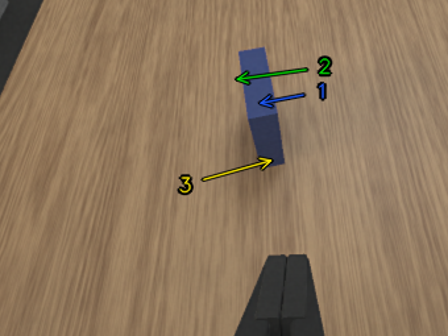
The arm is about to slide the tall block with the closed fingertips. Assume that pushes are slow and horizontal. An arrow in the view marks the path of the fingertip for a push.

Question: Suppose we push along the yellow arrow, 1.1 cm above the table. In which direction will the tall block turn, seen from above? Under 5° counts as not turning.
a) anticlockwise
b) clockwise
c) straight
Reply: a
